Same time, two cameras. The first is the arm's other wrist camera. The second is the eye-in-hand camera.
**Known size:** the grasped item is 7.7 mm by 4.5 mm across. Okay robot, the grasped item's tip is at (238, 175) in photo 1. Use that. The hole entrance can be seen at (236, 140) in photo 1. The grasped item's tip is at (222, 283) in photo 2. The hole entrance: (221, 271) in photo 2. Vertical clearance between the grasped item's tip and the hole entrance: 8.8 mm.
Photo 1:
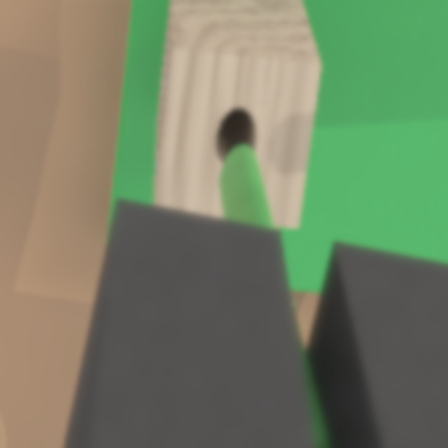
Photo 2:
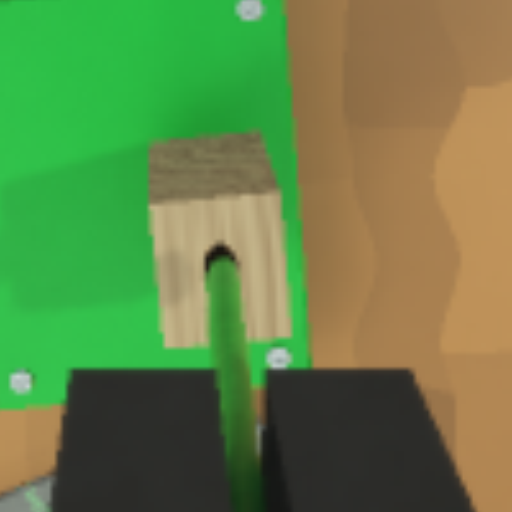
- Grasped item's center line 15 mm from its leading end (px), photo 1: (247, 217)
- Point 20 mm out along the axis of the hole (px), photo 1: (242, 200)
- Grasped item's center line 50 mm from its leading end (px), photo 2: (238, 475)
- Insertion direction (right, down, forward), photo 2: [0.00, -0.27, 0.96]
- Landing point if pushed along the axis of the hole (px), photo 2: (219, 263)
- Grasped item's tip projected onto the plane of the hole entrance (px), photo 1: (236, 150)
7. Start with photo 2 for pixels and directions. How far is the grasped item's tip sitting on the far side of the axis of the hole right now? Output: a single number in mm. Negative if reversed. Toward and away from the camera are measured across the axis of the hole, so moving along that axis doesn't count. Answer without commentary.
-1.3
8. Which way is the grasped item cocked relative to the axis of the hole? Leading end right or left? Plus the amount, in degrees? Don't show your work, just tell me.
Right, 1.3°
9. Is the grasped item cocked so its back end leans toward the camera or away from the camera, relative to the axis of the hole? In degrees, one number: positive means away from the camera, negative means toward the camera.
2.9
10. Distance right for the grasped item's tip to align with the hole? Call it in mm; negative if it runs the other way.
0.1
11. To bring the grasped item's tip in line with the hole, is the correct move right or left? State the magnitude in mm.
Right, 0.1 mm
